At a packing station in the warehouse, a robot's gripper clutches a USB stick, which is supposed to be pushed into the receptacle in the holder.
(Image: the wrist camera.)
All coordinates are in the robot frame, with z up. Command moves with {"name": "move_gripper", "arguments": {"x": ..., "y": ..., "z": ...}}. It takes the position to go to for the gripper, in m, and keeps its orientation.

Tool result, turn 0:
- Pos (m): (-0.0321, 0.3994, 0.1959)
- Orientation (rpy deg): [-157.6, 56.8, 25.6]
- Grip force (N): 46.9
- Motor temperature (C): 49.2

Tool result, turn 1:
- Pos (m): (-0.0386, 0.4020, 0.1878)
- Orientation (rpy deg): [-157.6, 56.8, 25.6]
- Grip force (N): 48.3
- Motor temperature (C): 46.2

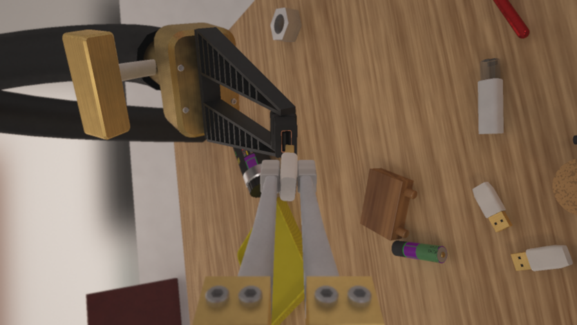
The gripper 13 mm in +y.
{"name": "move_gripper", "arguments": {"x": -0.0386, "y": 0.4150, "z": 0.1878}}
